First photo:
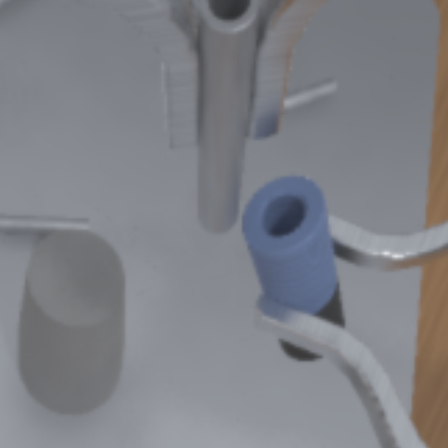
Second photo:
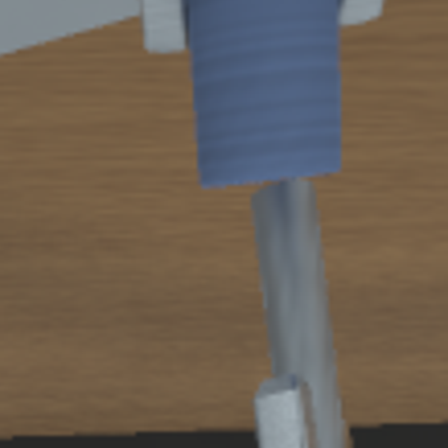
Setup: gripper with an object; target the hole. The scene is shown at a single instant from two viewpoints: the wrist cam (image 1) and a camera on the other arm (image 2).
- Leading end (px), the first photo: x=218, y=213
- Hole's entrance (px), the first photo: x=282, y=213
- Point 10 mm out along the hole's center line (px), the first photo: x=272, y=171
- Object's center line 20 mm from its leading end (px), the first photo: x=221, y=140
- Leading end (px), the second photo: x=282, y=192
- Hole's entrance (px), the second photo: x=269, y=180
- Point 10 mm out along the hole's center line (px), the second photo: x=273, y=283
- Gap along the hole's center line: 0.0013 m
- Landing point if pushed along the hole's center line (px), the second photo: x=281, y=179
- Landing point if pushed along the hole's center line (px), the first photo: x=219, y=218
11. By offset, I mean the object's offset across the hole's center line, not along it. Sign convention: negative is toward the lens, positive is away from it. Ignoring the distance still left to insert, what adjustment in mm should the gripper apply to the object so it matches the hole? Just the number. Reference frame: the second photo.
-11.5
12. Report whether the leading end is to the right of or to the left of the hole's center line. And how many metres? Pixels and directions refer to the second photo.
Right, 0.0013 m
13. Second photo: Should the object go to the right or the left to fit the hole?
It should go to the left.
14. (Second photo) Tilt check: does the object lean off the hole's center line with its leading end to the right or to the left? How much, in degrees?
Left, 5°
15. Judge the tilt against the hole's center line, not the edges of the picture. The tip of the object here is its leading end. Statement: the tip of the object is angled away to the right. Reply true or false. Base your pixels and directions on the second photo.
false
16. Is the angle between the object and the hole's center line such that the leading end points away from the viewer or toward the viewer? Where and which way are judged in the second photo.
Away
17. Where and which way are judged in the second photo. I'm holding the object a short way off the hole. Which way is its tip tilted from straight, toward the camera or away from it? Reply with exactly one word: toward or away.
away
